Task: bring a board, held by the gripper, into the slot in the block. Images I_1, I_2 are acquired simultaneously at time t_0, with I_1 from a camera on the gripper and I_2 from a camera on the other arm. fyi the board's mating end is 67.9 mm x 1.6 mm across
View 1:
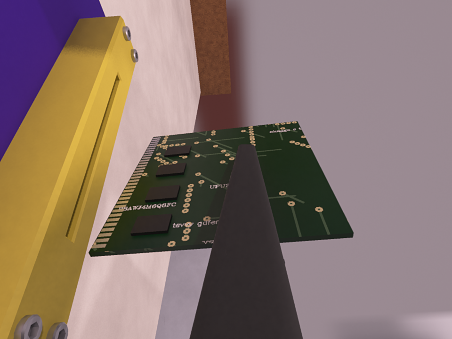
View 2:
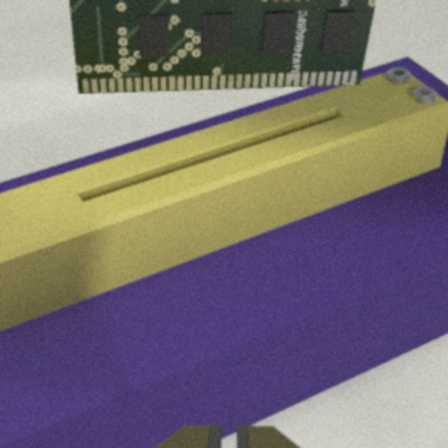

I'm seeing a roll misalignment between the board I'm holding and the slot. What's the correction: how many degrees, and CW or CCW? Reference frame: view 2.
22° CCW
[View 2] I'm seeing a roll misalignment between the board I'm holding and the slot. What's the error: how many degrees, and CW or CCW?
22° CW
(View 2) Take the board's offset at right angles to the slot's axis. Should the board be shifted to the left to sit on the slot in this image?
Yes
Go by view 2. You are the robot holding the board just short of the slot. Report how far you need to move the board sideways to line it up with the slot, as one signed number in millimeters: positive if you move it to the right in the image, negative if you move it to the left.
-0.8 mm
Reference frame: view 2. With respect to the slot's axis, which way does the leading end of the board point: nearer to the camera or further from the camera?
further
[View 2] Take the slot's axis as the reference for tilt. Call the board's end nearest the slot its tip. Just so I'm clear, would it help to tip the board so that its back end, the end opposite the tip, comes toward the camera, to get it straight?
No
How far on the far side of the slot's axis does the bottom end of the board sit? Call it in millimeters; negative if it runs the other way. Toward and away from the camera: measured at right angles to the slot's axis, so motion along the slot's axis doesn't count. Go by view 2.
15.2
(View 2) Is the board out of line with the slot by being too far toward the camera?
No
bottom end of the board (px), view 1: (130, 180)
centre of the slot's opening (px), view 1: (100, 139)
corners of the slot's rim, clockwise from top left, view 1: (118, 73), (121, 80), (73, 240), (67, 235)
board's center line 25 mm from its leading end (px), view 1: (199, 173)
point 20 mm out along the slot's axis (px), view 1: (159, 136)
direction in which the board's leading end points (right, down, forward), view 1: [-0.99, 0.10, 0.09]
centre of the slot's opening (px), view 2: (218, 150)
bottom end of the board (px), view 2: (221, 88)
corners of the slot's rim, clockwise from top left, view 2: (77, 191), (336, 107), (344, 114), (83, 200)
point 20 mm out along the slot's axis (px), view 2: (218, 72)
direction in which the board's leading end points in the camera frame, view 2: [-0.06, 0.63, 0.77]
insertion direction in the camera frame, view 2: [-0.02, 0.67, 0.74]
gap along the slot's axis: 7.3 mm
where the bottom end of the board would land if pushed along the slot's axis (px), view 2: (221, 114)
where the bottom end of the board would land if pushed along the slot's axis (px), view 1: (110, 181)
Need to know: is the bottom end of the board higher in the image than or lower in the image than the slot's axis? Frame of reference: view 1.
lower
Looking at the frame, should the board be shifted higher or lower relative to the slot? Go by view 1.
Higher
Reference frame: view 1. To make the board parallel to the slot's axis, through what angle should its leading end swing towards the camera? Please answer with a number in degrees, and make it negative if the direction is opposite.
3
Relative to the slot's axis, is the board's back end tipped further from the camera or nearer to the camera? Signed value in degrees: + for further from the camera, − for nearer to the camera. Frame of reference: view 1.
-3
